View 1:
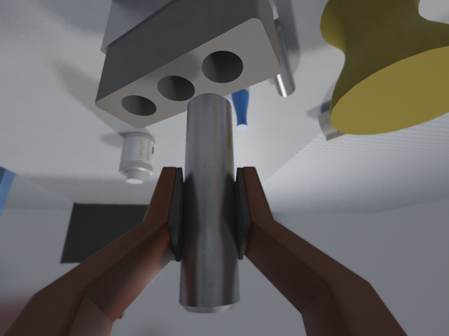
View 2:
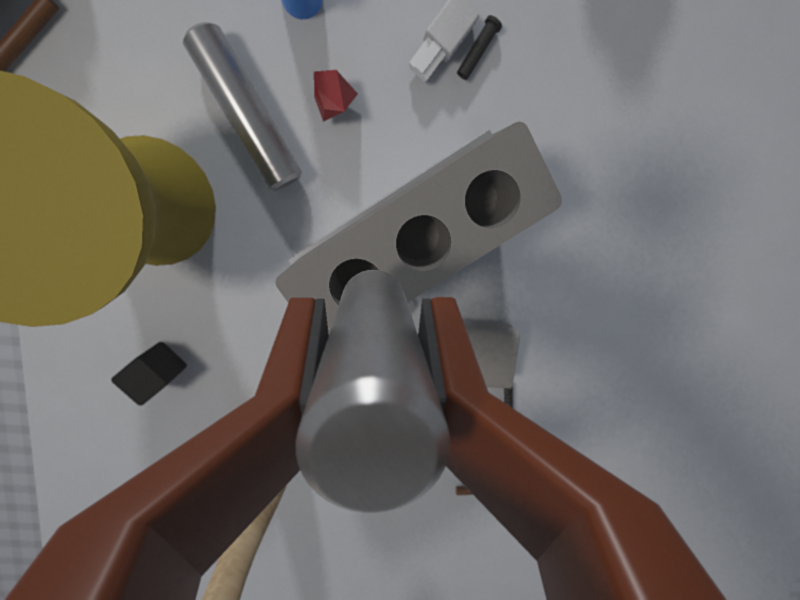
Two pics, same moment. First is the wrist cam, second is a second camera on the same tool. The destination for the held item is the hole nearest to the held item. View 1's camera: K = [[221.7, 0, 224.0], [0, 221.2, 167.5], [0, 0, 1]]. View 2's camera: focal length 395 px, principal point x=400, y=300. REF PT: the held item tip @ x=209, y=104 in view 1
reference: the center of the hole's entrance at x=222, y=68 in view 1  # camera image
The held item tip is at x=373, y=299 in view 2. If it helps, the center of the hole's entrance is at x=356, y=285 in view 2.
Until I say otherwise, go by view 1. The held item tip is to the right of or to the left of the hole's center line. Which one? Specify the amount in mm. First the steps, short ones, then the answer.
Leading end at x=209, y=104, hole at x=222, y=68
Gap along the axis ≈ 20.8 mm
Pushed straight in, it lands at x=209, y=68
Its miss has a component of 12.7 px left
Scale that way ≈ 2.1 px/mm
Offset = 12.7 / 2.1 = 6.0 mm
Final answer: left, 6.0 mm
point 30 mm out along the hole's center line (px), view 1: x=223, y=122
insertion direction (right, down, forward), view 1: [-0.02, -0.93, 0.36]
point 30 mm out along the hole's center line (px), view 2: x=352, y=308
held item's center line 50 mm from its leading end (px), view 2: x=373, y=366
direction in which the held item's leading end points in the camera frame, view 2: [-0.06, -0.25, 0.97]
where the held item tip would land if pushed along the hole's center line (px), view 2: x=373, y=284
